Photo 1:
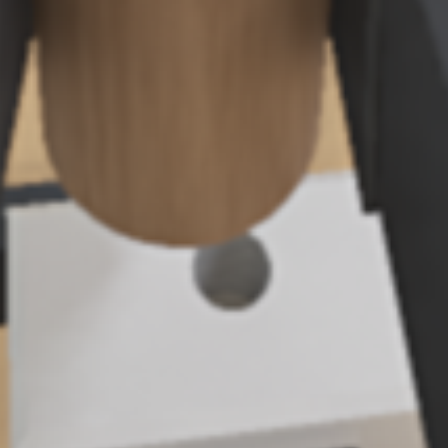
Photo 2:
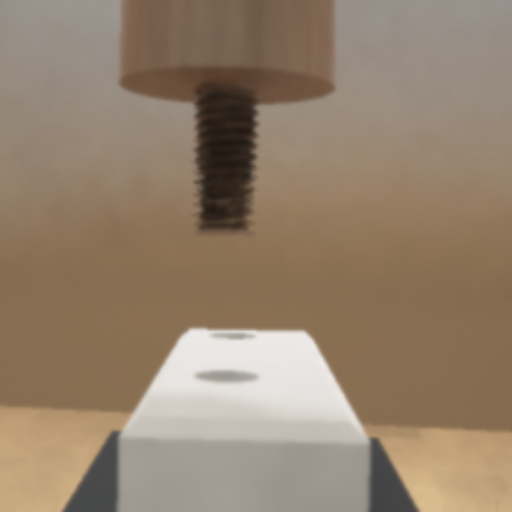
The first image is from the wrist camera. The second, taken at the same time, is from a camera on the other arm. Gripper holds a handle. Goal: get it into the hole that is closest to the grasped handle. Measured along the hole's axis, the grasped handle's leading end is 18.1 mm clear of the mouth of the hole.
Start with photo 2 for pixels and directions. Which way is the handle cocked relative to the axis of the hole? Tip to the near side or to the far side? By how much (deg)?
0 degrees
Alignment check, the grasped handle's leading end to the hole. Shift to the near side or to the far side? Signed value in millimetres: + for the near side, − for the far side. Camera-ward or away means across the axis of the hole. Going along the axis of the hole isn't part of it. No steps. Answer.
-5.5
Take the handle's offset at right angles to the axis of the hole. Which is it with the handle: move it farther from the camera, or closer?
Move it farther from the camera, 5.5 mm.
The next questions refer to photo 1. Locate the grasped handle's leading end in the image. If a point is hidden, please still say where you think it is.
(180, 191)
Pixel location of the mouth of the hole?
(231, 268)
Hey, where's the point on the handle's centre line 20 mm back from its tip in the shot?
(181, 89)
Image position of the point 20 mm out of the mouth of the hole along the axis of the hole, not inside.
(236, 181)
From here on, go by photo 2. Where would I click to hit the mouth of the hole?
(226, 376)
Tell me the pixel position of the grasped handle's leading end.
(224, 234)
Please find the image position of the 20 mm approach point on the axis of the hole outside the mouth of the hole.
(229, 219)
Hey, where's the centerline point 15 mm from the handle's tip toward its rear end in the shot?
(226, 107)
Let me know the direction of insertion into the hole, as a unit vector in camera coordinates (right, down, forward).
[-0.02, 1.00, 0.07]
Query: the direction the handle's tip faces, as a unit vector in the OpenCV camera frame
[-0.02, 1.00, 0.07]
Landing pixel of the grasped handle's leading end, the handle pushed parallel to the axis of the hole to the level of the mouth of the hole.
(220, 384)
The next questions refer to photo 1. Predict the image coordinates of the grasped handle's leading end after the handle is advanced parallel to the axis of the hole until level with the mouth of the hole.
(180, 269)
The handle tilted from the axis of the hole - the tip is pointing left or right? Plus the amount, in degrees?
0 degrees
